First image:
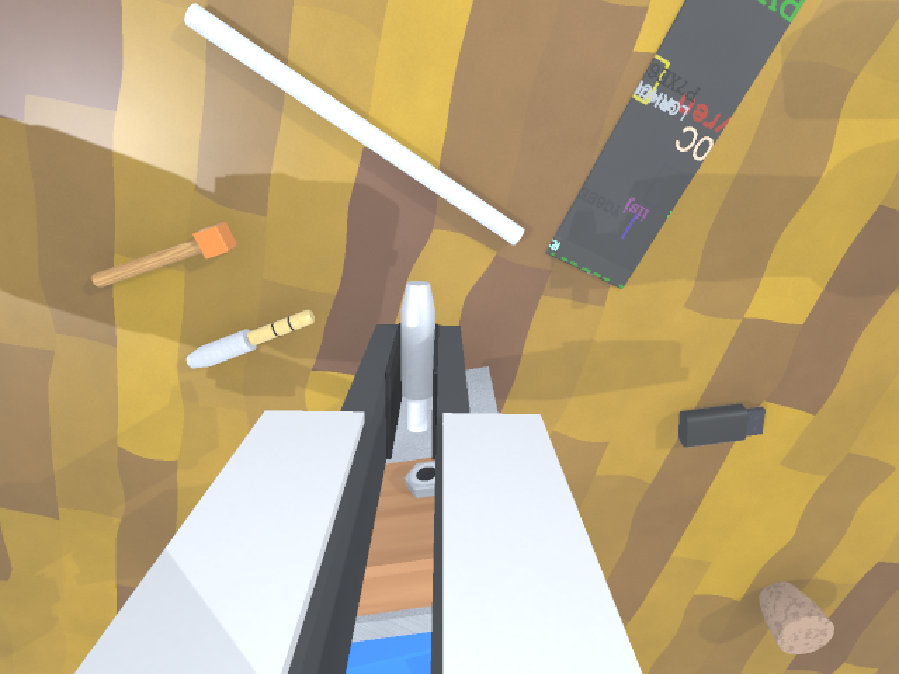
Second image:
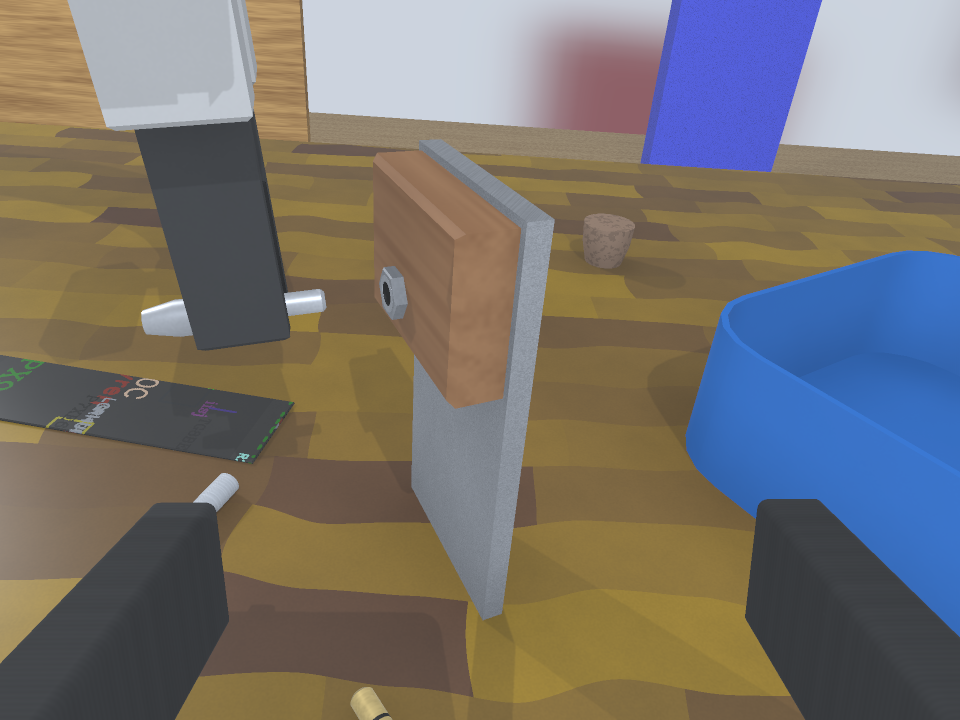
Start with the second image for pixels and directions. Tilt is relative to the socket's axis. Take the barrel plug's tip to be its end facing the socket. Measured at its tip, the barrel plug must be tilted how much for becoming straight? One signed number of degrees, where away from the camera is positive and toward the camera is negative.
+12°
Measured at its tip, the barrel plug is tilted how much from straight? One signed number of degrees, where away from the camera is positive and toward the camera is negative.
-12°
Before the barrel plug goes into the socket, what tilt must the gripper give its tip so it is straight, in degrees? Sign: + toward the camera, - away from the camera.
-12°
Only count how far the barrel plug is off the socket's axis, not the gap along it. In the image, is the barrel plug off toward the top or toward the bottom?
Top
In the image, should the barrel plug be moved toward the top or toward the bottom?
Bottom
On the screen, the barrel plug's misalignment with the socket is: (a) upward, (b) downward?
(a) upward
